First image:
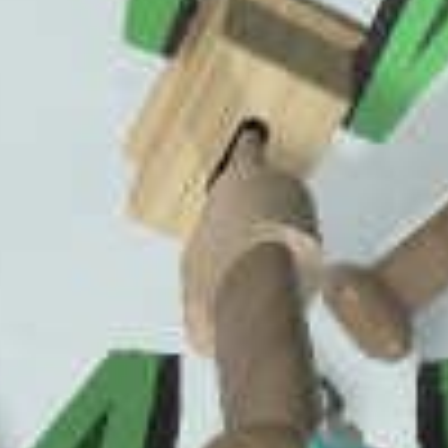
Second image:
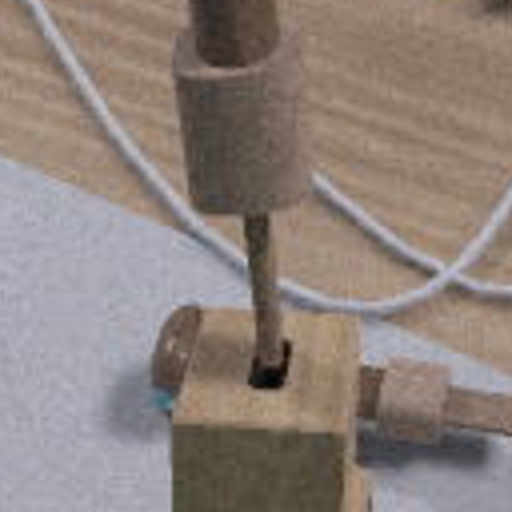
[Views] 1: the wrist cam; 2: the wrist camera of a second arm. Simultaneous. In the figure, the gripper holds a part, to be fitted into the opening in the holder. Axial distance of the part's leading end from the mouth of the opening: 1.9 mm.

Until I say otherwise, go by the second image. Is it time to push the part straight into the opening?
No. Swing the part's back end 7° to the right, pivoting on its tip. Roll it 6° clockwise, as seen from its back end. Then guide it straight in.
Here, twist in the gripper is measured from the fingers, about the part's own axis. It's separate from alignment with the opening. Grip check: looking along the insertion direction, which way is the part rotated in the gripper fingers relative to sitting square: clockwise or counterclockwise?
Clockwise
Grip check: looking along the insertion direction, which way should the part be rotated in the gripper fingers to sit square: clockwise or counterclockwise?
Counterclockwise
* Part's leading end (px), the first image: (236,167)
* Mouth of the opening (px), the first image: (237,161)
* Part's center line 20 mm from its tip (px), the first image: (250,263)
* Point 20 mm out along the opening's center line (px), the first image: (228,245)
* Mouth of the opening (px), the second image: (270,363)
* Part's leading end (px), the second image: (271,344)
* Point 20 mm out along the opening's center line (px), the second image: (273,143)
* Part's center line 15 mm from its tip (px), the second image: (252,180)
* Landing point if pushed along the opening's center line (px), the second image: (271,364)
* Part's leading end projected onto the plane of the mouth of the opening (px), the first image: (237,160)
